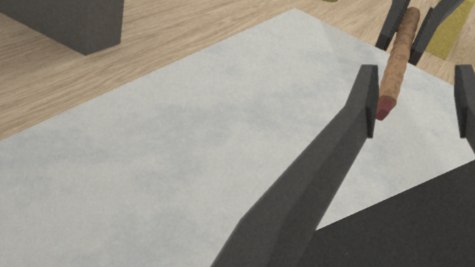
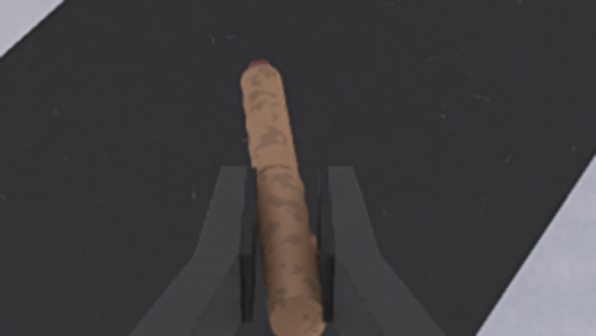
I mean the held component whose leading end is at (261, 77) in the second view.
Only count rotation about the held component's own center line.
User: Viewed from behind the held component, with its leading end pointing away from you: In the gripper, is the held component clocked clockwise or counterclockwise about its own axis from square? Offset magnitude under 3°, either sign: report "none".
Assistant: counterclockwise
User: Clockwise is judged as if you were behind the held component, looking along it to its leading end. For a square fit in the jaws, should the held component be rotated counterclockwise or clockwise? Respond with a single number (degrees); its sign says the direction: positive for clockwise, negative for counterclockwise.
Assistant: +10
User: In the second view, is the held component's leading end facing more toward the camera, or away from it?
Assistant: away
